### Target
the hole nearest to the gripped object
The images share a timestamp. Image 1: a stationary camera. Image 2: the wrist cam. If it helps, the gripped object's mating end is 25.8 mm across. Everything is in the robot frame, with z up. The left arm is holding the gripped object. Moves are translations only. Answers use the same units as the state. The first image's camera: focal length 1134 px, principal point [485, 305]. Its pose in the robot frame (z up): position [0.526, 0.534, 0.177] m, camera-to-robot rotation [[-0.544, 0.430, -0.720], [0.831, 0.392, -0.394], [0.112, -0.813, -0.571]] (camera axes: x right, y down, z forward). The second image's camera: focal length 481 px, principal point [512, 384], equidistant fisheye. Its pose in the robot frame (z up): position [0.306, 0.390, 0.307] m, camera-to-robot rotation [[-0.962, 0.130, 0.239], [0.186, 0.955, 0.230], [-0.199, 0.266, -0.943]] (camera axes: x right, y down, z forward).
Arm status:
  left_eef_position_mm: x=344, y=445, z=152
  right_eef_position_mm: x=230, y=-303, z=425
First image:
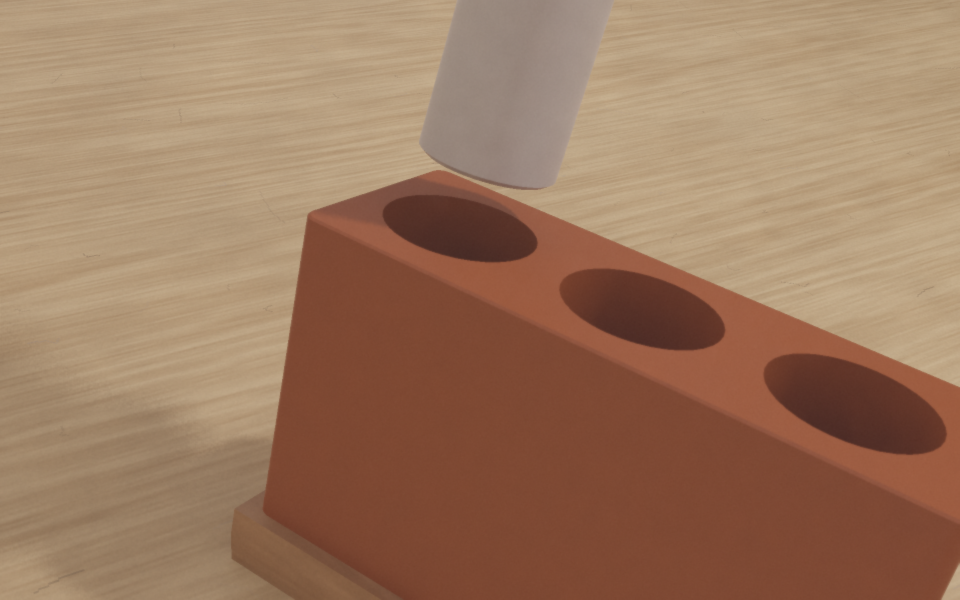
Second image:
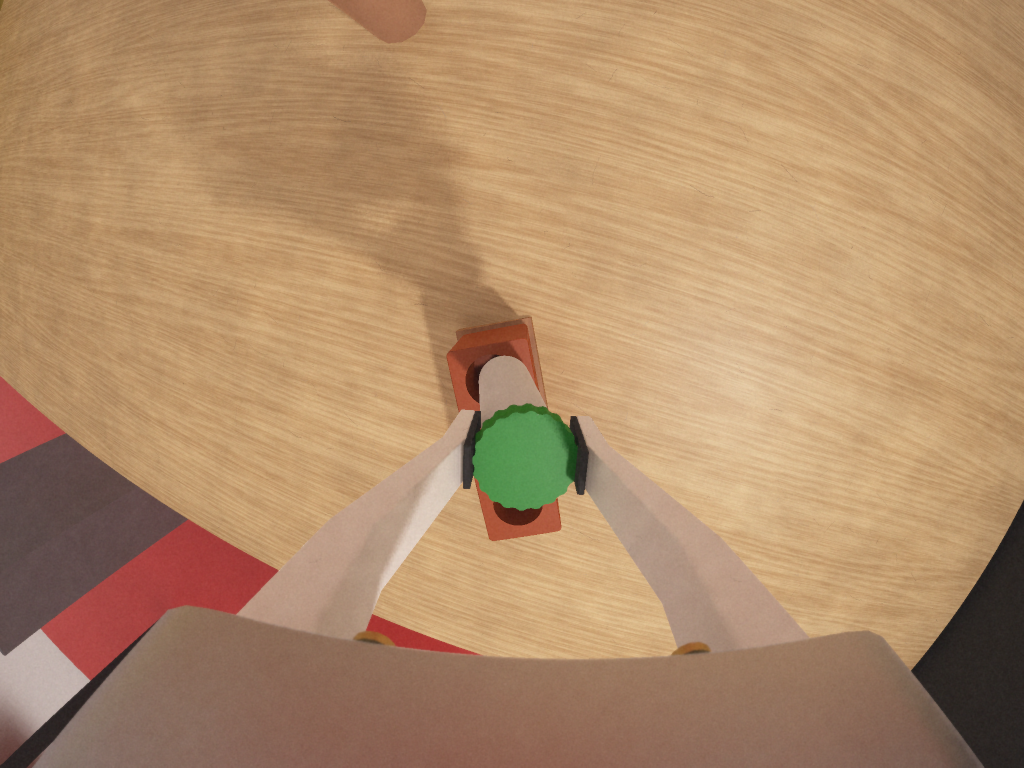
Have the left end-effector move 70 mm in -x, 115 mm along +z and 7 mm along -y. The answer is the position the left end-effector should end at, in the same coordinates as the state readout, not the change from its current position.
x=274, y=438, z=267
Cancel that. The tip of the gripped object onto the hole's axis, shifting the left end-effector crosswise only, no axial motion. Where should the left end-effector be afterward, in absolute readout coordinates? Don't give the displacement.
x=351, y=446, z=153
